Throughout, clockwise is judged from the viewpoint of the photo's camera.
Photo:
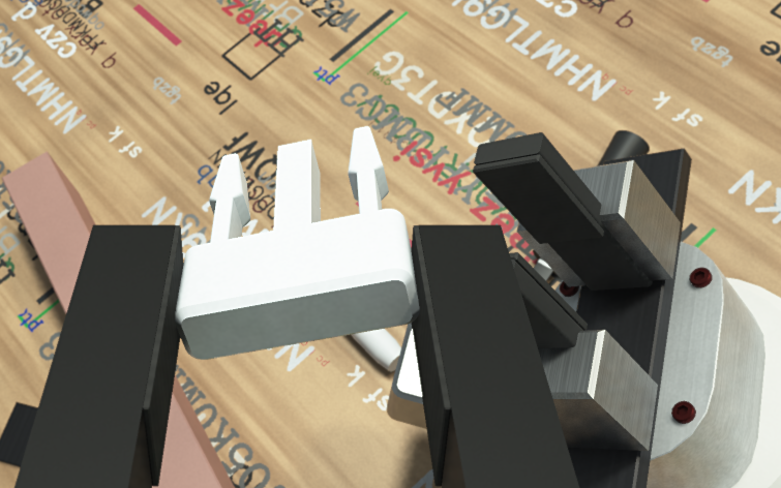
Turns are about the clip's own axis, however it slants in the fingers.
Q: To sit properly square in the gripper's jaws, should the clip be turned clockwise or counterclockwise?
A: Clockwise
